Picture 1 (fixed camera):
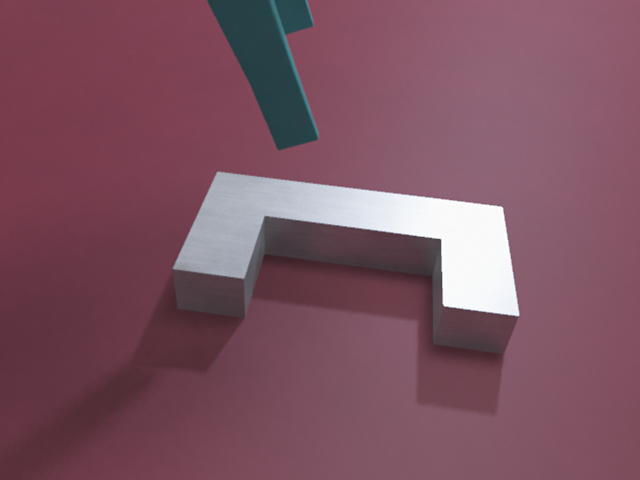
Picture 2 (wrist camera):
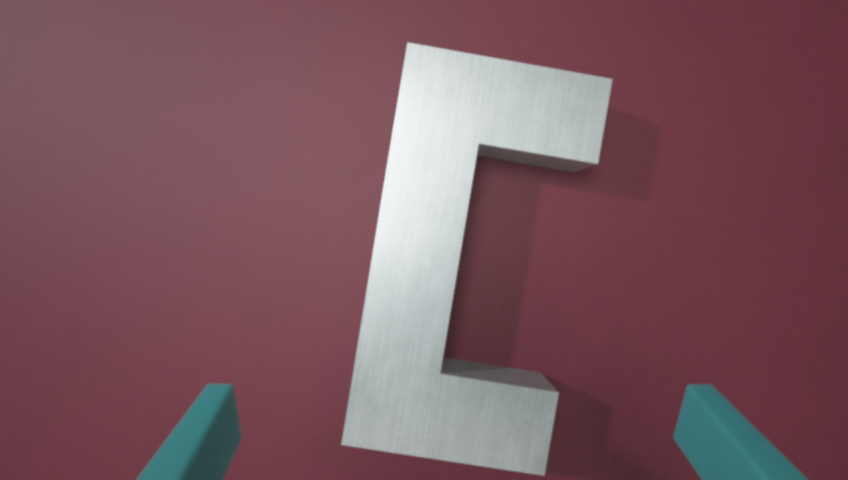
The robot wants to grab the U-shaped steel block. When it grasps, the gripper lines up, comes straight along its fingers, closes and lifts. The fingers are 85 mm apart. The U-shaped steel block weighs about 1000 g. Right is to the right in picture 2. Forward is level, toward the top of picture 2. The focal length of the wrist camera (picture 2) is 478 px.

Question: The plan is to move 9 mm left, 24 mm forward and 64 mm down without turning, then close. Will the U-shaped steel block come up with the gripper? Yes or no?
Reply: No
